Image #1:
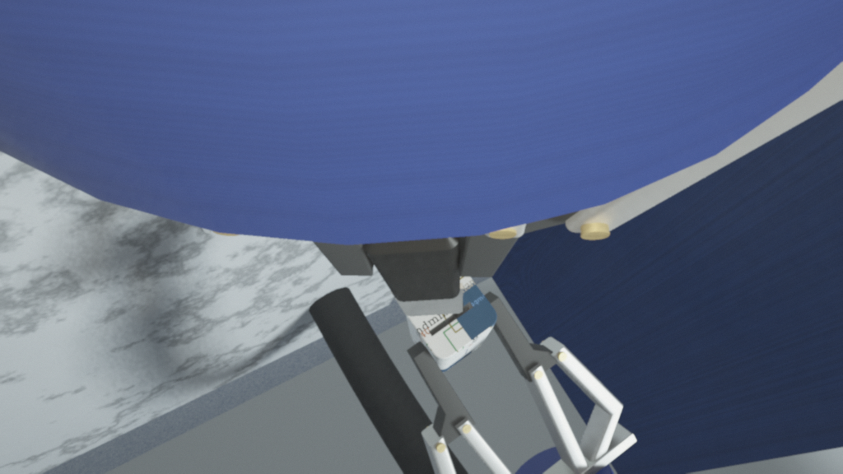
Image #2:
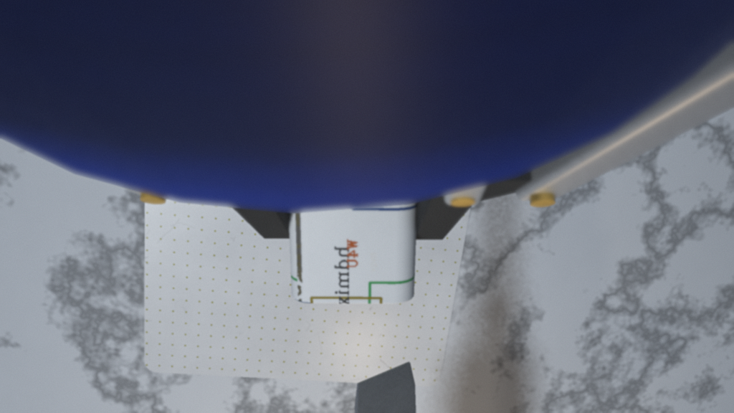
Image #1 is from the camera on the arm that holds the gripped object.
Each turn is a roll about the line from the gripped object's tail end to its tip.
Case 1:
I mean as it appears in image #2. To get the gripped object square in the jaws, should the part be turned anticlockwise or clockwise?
anticlockwise
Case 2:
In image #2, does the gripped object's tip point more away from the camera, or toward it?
toward
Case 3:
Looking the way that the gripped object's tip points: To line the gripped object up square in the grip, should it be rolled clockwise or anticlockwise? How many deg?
clockwise, 4 deg
